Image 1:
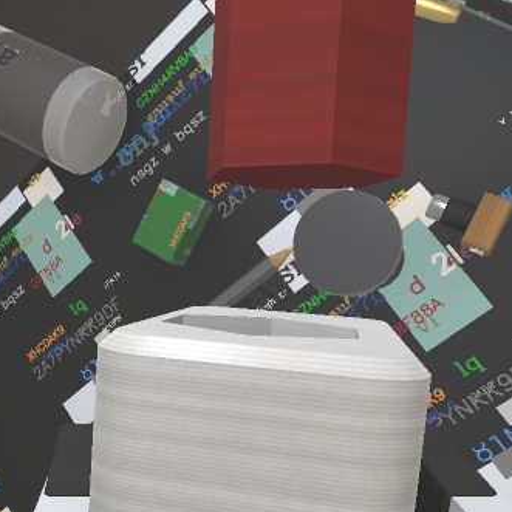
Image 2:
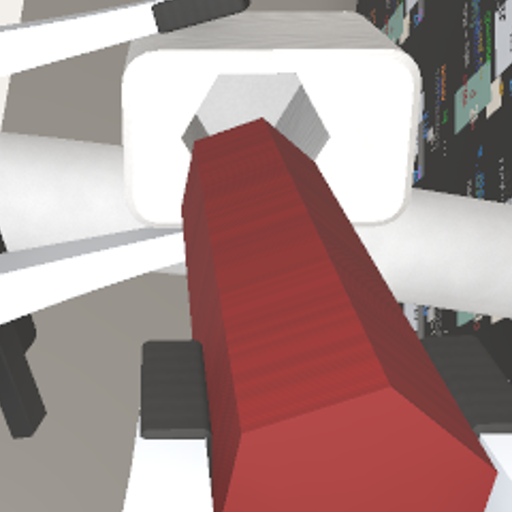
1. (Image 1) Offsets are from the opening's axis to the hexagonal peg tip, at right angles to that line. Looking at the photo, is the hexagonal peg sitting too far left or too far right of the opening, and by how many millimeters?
Too far right, 3 mm
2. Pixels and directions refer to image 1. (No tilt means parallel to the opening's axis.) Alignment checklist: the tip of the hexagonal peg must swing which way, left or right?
left
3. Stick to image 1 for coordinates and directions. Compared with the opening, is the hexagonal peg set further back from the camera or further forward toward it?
Further forward
